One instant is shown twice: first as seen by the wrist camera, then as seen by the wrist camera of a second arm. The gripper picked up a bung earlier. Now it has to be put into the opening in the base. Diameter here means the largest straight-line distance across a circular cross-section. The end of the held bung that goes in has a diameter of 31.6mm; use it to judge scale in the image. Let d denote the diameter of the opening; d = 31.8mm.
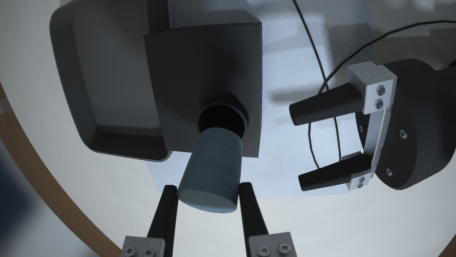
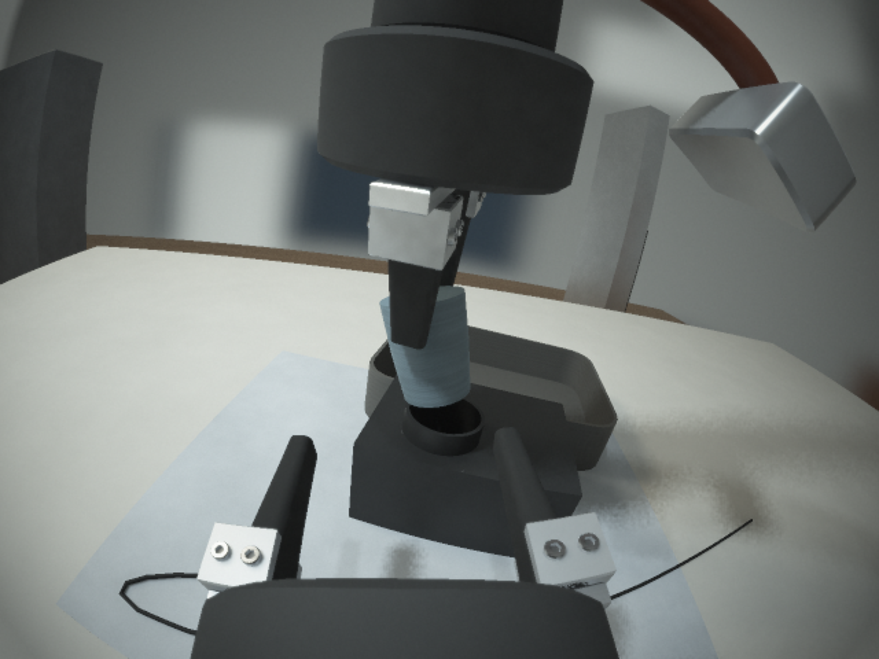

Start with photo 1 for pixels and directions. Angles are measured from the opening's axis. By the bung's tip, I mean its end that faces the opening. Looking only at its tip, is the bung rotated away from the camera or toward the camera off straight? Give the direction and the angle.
Toward the camera, 18°
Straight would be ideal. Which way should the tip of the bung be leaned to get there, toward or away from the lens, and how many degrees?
Away from the lens, 18°
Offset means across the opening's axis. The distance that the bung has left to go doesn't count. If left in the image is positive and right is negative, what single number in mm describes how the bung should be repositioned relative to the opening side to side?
+3.6 mm
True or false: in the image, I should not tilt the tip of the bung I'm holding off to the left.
True
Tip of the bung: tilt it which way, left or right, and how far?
6° to the right
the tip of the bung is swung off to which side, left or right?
left
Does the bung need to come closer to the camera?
Yes.
